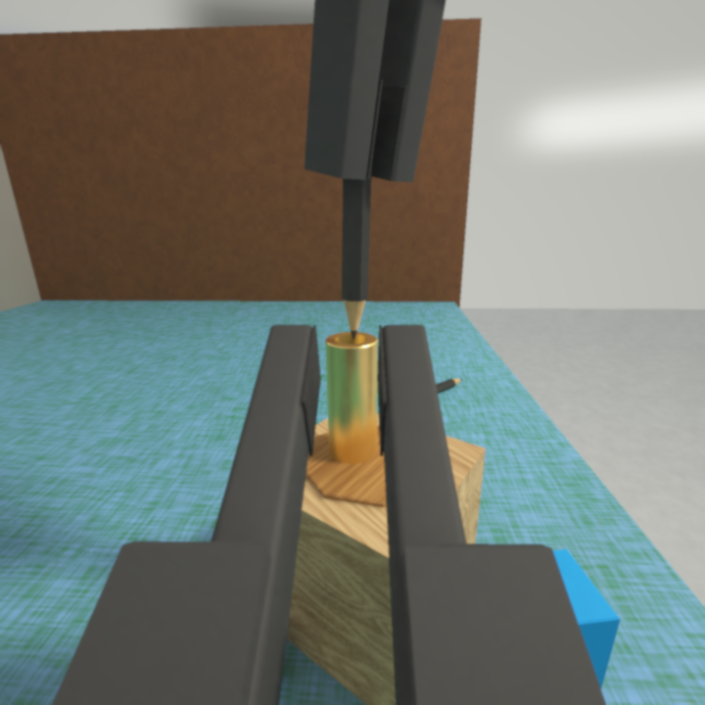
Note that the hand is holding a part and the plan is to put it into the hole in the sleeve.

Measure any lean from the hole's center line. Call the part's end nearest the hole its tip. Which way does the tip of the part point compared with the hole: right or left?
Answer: Left
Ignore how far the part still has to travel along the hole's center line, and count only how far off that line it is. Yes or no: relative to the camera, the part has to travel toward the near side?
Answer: No
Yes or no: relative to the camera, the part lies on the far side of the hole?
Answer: No
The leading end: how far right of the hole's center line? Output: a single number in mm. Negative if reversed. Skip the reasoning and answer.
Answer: 0.9
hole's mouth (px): (351, 339)
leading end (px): (353, 339)
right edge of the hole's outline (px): (367, 338)
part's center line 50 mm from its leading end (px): (356, 206)
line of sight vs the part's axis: 74°
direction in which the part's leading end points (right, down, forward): [-0.02, 0.96, 0.29]
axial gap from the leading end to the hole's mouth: 1.2 mm
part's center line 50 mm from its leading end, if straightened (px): (352, 206)
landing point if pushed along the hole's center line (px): (353, 342)
